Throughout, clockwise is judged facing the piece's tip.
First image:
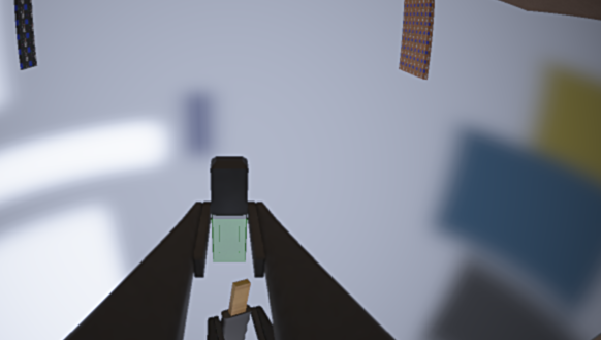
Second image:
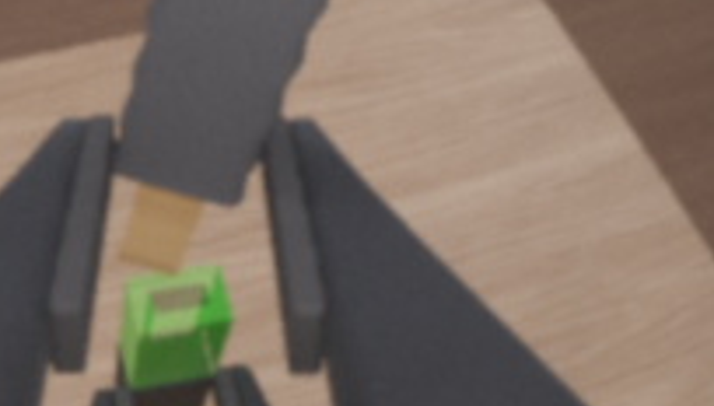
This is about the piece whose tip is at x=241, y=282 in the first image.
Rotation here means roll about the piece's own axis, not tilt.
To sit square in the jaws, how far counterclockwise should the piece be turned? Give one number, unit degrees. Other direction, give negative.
-12
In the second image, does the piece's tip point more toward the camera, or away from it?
away
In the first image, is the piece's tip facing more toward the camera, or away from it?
toward
